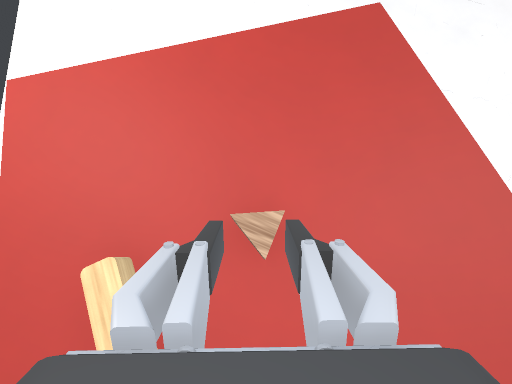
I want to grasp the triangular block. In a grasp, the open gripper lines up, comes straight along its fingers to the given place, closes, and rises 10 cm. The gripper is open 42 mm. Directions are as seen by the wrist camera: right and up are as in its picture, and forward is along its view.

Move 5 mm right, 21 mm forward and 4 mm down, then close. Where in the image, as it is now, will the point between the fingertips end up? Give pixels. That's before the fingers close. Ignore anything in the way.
[260, 234]

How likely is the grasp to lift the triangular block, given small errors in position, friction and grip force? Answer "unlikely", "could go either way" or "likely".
could go either way

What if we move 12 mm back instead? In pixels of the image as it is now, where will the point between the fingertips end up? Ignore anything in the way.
[254, 239]

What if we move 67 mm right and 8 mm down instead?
[352, 247]
